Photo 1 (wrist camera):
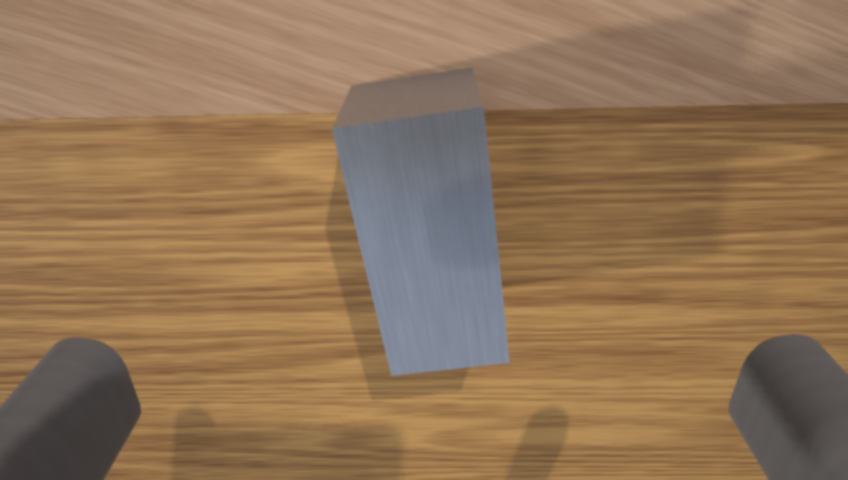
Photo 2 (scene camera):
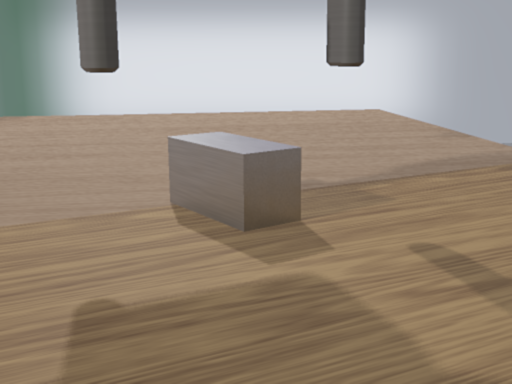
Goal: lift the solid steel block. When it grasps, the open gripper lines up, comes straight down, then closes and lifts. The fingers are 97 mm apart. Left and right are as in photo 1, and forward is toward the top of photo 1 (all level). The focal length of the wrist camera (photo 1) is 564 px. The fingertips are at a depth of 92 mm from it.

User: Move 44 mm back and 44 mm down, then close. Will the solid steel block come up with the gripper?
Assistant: No.
